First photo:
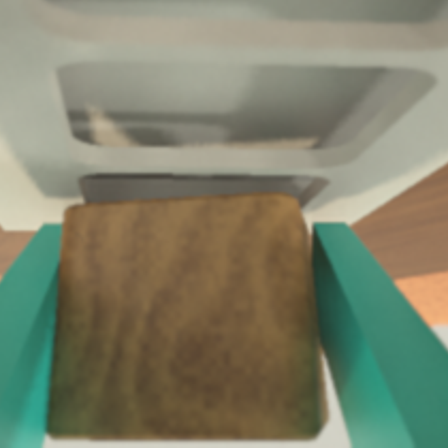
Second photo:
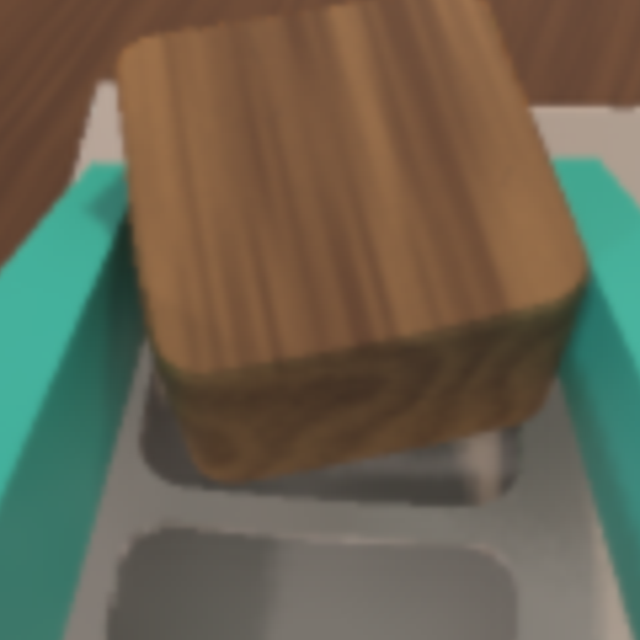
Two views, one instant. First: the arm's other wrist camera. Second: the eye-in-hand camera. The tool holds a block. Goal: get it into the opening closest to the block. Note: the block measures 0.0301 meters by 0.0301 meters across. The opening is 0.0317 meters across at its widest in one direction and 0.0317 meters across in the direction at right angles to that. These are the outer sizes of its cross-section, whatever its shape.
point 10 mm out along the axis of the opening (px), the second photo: (339, 285)
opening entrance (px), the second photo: (339, 334)
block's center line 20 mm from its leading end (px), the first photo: (199, 390)
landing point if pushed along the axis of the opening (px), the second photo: (342, 313)
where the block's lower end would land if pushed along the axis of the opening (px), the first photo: (195, 204)
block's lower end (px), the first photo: (195, 219)

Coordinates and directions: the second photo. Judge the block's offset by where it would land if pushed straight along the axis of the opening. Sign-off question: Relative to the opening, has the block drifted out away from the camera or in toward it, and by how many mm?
Out away from the camera, 2 mm

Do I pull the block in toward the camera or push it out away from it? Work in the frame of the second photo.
Pull it in toward the camera, 2 mm.
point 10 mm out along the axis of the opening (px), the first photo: (198, 281)

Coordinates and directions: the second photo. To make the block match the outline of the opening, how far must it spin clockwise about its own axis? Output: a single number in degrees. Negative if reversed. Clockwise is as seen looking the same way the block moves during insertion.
16

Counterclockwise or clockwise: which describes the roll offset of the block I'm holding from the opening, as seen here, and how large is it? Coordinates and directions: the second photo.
Counterclockwise, 16°.

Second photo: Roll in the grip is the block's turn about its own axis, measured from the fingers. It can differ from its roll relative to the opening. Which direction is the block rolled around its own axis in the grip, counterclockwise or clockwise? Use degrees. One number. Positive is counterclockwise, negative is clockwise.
12
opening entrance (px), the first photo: (197, 201)
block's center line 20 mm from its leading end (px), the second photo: (337, 190)

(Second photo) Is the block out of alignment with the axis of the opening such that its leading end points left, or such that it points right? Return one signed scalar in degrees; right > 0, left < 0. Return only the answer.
1
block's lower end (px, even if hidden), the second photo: (342, 304)
